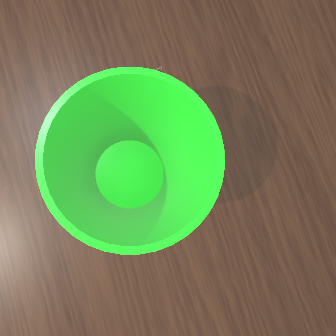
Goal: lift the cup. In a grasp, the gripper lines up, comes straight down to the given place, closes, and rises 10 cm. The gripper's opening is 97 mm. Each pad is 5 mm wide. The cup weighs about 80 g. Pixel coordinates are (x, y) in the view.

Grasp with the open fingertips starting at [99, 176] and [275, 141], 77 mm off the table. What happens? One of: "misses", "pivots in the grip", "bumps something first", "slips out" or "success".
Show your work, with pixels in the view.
Way in: clear.
The fingers overlap it by 22 mm from their tips.
Width at the pads: 5 mm
Once gripped, the pads press on it head-on.
Weight: about 80 g
Center of mass: [129, 168], 40 mm horizontally from the middle of where it's gripped
The pads can hold that.
Answer: success
